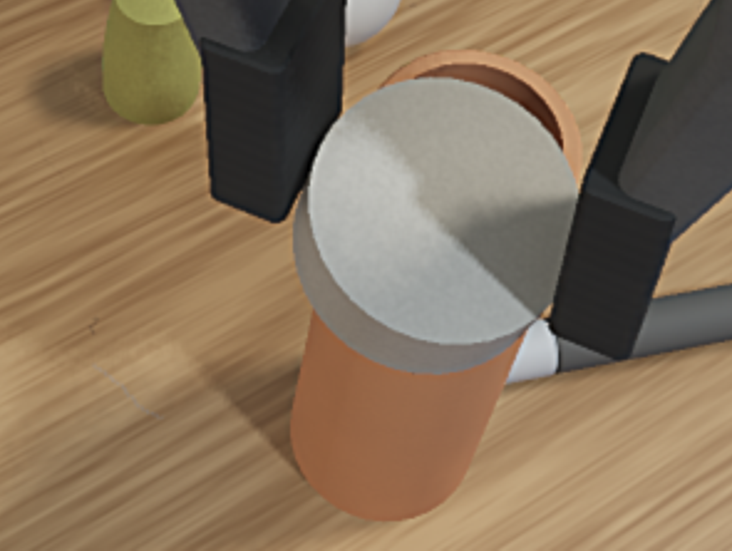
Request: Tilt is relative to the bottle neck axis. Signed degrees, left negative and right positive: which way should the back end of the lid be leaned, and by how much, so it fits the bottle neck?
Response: -6°
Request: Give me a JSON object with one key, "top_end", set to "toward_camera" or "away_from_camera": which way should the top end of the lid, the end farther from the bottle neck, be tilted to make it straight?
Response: {"top_end": "away_from_camera"}
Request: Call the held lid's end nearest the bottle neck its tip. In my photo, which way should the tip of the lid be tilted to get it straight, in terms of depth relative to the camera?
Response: Toward the camera
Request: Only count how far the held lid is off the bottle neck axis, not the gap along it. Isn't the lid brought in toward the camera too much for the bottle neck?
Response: Yes
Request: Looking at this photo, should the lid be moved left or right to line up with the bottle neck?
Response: It should be moved right.
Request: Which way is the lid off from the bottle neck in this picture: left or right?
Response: left
